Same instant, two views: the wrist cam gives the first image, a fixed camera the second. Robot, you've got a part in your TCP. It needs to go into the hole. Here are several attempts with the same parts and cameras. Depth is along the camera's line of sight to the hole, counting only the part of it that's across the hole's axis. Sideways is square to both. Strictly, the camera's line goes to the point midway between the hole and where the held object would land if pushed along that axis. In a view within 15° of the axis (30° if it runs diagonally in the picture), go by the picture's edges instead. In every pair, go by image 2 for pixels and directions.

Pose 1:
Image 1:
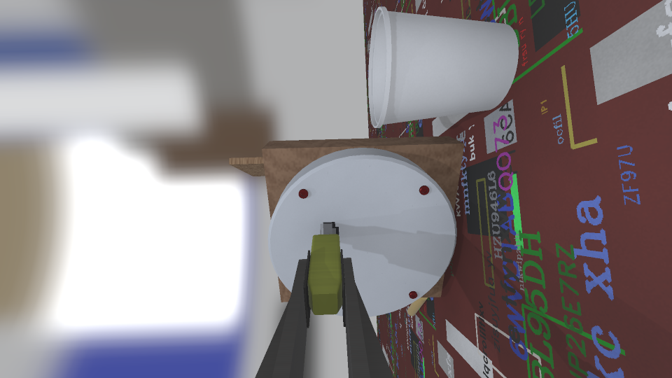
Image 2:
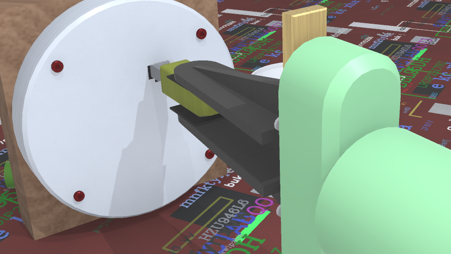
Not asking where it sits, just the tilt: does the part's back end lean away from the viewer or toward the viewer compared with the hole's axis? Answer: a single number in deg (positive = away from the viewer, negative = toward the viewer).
0
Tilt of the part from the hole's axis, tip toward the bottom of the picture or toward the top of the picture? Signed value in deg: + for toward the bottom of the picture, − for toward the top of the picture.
0
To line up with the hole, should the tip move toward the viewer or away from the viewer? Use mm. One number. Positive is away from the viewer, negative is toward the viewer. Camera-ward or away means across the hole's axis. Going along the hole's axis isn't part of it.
0.7

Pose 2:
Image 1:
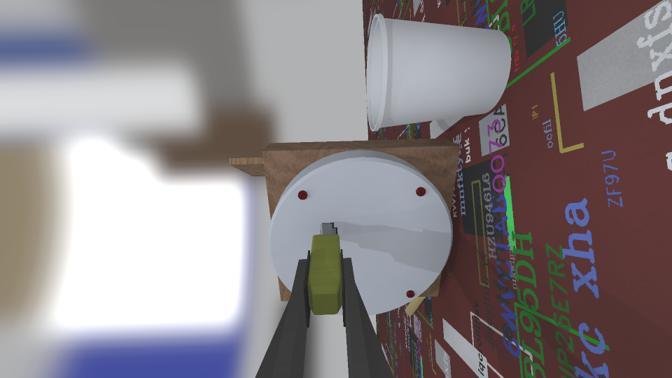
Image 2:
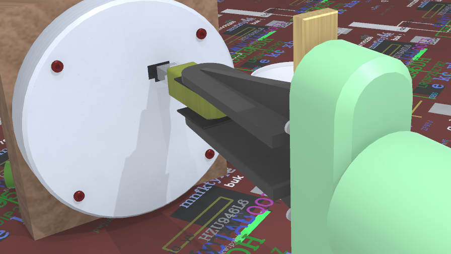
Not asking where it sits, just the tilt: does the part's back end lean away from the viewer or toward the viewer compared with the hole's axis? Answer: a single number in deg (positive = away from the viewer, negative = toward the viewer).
0
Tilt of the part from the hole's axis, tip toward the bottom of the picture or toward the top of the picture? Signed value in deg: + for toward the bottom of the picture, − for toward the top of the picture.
0
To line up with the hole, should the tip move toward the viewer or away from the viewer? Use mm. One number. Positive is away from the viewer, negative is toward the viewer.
-1.4

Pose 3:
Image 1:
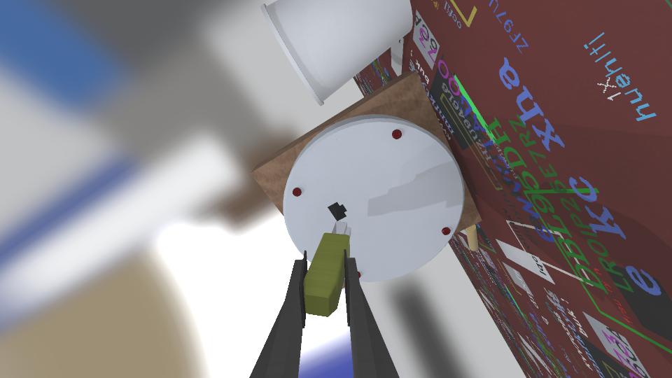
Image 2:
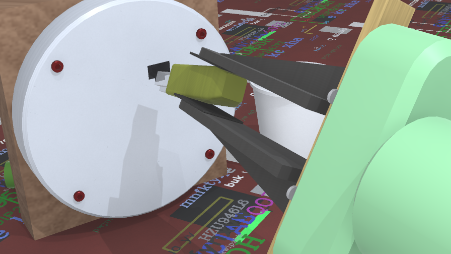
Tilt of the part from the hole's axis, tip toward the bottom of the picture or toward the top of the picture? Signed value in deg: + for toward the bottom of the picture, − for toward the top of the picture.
13
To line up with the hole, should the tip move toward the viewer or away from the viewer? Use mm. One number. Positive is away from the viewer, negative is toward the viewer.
3.2

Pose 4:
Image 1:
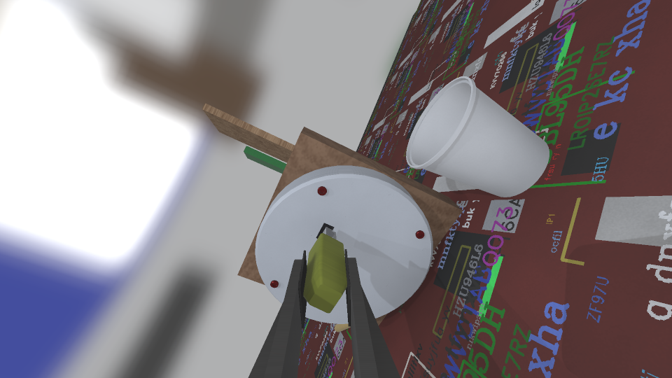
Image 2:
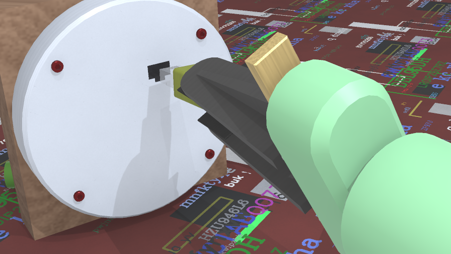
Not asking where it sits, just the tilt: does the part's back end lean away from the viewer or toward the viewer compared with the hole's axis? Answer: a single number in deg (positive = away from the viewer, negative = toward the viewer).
3
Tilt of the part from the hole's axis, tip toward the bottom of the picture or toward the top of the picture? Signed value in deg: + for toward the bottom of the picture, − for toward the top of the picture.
5
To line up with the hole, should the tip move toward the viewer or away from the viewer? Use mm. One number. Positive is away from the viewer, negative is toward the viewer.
-1.5
